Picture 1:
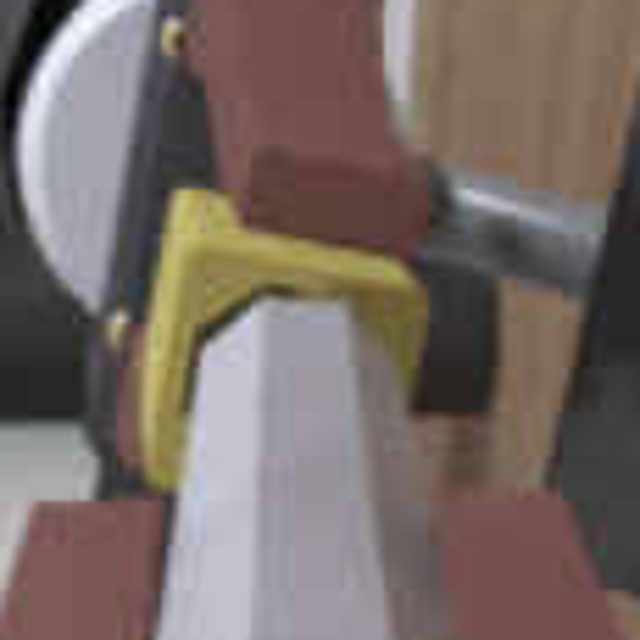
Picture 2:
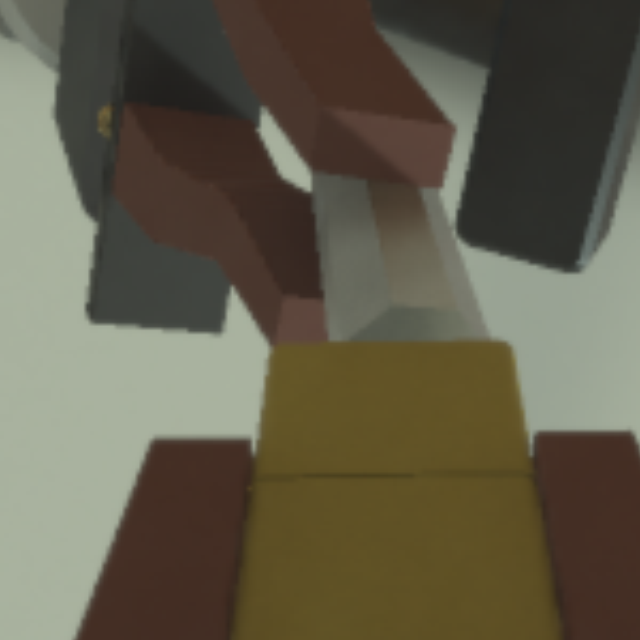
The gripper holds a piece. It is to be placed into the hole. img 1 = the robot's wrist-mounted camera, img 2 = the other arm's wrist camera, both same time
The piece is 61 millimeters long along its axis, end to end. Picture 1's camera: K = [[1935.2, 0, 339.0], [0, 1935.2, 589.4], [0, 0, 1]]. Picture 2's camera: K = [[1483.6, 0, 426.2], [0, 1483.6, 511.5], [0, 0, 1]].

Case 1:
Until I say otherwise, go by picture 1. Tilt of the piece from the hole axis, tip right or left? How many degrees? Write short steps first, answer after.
Tip at (297, 396)
30 mm back along its center line: (301, 571)
If it were straight, that would be at (352, 535)
The difference has a component of 50.9 px left
At about 21.61 px/mm, that's 50.9 / 21.61 = 2.4 mm
Its tail end leans asin(2.4 / 30) = 5° that way, so its tip points right
So: Right, 5°
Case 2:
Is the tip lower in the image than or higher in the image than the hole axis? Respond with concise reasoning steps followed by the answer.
Tip at (297, 396), hole at (286, 389)
Gap along the axis ≈ 11.1 mm
Pushed straight in, it lands at (282, 360)
Its miss has a component of 28.6 px up in the image
Scale that way ≈ 14.89 px/mm
Offset = 28.6 / 14.89 = 1.9 mm
So: Higher
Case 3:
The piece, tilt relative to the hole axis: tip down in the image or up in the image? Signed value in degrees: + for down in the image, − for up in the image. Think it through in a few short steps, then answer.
Tip at (297, 396)
30 mm back along its center line: (301, 571)
If it were straight, that would be at (352, 535)
The difference has a component of 35.3 px down in the image
At about 20.77 px/mm, that's 35.3 / 20.77 = 1.7 mm
Its tail end leans asin(1.7 / 30) = 3° that way, so its tip points up in the image
So: -3
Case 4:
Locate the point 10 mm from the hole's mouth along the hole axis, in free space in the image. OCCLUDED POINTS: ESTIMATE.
(299, 423)
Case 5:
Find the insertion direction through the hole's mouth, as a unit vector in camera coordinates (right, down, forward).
[-0.11, -0.31, 0.95]
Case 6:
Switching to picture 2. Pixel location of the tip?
(416, 380)
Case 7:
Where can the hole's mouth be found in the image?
(393, 448)
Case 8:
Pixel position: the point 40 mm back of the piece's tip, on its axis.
(378, 213)
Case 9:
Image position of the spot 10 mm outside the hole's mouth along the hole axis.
(391, 379)
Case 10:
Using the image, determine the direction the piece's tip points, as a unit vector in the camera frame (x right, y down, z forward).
[0.10, 0.49, -0.87]
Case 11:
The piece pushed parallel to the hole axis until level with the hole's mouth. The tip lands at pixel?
(419, 455)
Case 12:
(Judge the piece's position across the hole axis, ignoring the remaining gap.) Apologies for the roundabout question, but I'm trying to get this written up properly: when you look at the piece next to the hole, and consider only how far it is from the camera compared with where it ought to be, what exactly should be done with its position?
Move it closer to the camera
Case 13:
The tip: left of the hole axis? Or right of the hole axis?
Right
